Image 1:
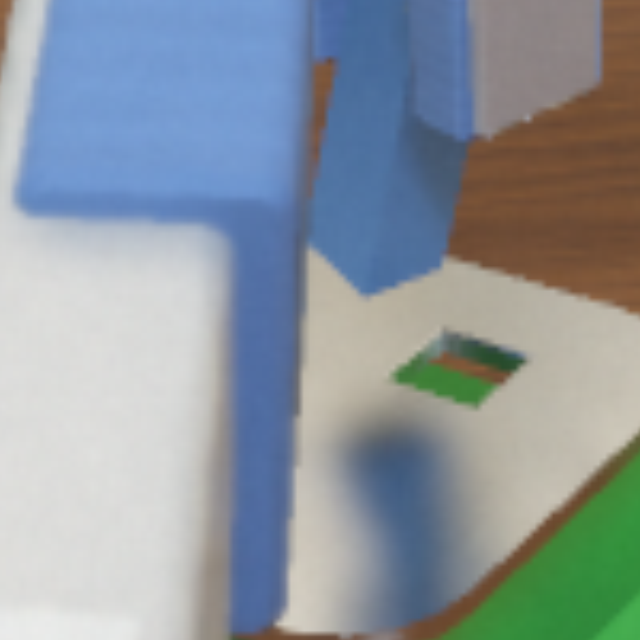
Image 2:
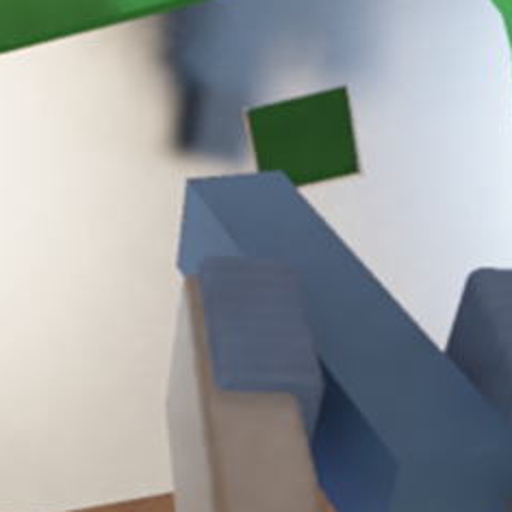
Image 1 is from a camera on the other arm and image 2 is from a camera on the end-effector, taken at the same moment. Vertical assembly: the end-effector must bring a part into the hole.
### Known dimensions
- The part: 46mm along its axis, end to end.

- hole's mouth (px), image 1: (457,367)
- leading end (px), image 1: (373,254)
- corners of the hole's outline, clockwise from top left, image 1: (385,376), (441,330), (529,357), (474,405)
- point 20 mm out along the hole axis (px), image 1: (452,197)
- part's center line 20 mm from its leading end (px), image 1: (403,102)
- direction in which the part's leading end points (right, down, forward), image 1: [-0.15, 0.78, 0.61]
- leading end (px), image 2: (227,218)
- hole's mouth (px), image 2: (304,143)
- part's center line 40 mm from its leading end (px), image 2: (412,460)
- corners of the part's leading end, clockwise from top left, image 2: (185,178), (280,170), (266,257), (175,265)
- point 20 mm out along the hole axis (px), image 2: (335,238)
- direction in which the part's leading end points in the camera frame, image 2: [-0.22, -0.55, 0.80]
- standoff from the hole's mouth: 10.9 mm
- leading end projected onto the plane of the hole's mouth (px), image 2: (217,169)
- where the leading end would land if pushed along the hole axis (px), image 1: (376,344)

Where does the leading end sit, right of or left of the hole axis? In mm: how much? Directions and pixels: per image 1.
left, 8.3 mm

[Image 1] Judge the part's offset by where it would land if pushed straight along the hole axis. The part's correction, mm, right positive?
8.3 mm

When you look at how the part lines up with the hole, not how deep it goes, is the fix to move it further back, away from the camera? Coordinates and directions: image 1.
No

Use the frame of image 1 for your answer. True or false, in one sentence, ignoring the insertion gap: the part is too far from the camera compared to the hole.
True, it is too far from the camera.

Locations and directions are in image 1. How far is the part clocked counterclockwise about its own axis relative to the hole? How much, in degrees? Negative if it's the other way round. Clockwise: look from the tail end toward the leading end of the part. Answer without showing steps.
-18.2

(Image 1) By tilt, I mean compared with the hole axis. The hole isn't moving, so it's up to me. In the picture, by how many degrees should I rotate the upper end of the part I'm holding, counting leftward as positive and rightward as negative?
10.7°

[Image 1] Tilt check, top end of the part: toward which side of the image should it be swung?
Left

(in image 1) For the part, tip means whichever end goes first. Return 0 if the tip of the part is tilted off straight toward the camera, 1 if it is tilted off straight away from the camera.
1

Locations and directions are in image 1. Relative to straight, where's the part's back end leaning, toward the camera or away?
It's leaning toward the camera.
